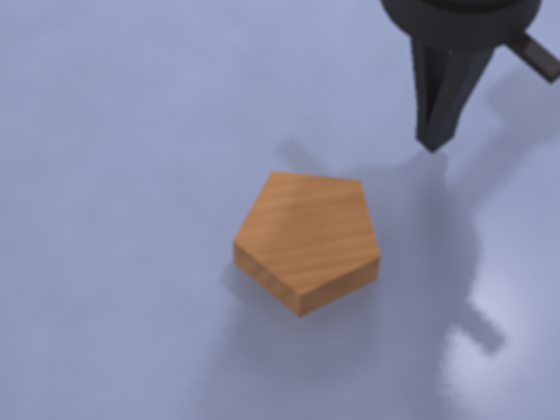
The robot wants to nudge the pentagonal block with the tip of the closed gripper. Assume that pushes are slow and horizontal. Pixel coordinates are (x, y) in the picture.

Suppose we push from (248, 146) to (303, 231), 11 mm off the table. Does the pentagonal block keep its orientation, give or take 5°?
Yes.

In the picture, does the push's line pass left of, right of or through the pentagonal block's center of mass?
Through it

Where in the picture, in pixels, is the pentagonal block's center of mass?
(308, 239)

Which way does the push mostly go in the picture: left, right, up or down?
down
